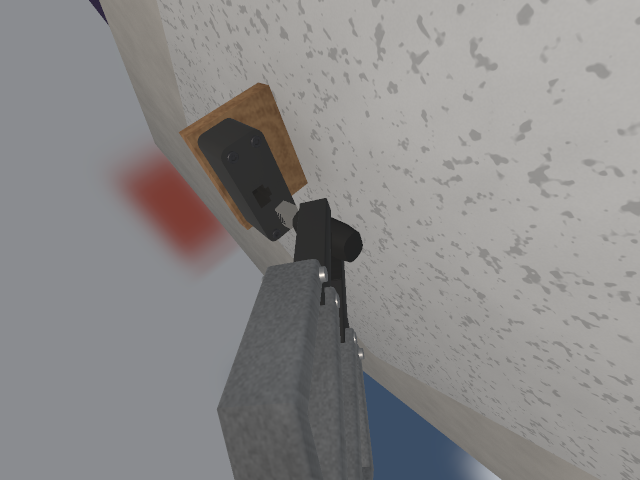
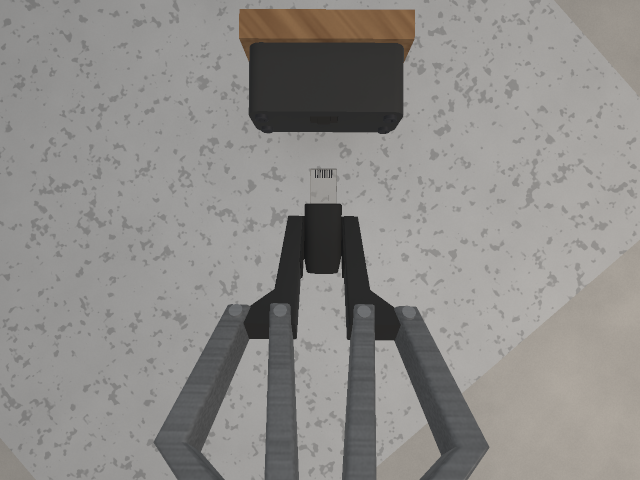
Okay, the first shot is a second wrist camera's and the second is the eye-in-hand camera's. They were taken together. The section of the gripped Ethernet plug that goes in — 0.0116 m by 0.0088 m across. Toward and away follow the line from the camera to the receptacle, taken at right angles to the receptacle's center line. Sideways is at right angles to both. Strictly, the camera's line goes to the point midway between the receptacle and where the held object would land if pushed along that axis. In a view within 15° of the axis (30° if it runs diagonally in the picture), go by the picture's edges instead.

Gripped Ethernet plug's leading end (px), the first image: [283, 212]
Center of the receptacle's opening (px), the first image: [261, 196]
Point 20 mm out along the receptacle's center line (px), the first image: [282, 210]
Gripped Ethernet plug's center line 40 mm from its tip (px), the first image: [343, 242]
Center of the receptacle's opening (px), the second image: [323, 119]
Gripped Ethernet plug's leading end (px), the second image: [323, 169]
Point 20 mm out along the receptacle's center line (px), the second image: [323, 164]
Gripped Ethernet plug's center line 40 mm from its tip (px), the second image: [322, 258]
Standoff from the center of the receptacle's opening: 22.1 mm
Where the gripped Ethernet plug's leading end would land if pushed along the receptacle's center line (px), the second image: [324, 119]
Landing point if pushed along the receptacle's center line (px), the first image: [260, 197]

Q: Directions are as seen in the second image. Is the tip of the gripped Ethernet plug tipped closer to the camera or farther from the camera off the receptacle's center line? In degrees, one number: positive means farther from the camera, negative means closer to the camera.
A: -6.8

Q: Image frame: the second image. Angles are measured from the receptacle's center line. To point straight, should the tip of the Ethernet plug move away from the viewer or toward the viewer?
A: away

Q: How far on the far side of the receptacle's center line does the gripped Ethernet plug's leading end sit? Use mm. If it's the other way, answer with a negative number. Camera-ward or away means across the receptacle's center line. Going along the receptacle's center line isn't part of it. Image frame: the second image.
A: -0.8
